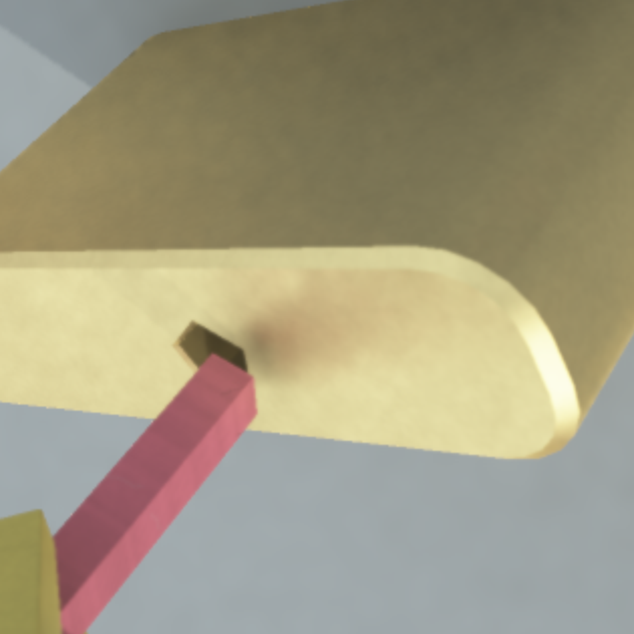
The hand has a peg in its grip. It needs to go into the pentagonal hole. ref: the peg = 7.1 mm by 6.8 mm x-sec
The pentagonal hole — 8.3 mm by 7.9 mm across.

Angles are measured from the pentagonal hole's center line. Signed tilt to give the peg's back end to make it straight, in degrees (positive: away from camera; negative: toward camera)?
+7.6°
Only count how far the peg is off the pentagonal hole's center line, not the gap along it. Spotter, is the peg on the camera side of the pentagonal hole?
Yes
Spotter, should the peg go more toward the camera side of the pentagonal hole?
No
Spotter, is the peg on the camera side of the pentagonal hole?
Yes
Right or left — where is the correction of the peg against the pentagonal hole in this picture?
Left
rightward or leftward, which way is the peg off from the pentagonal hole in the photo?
rightward
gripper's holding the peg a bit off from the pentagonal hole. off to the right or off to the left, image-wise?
to the right
